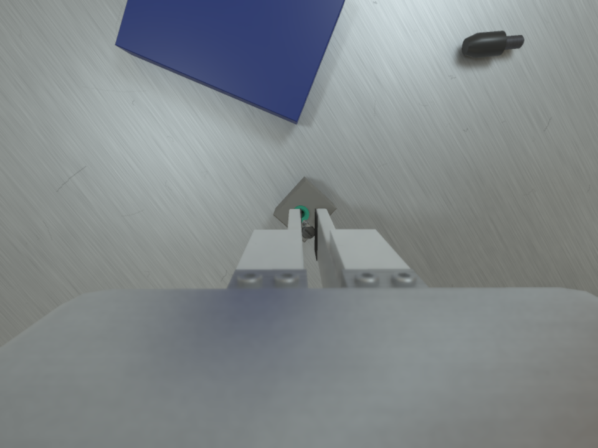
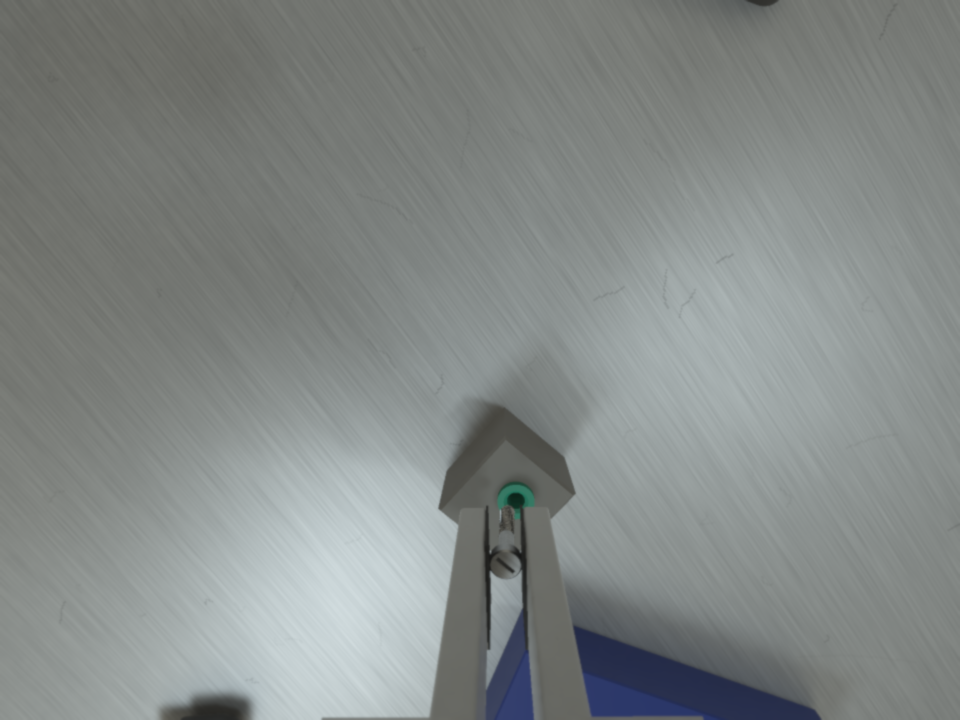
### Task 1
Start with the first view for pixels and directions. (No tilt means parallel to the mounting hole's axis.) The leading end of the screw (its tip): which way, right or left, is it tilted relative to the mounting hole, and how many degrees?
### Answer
Left, 2°
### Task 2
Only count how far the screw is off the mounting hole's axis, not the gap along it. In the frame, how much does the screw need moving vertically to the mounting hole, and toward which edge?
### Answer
3.2 mm, toward the top edge
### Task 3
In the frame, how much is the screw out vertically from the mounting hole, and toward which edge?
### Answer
3.2 mm, toward the bottom edge
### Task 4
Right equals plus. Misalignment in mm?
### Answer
2.7 mm
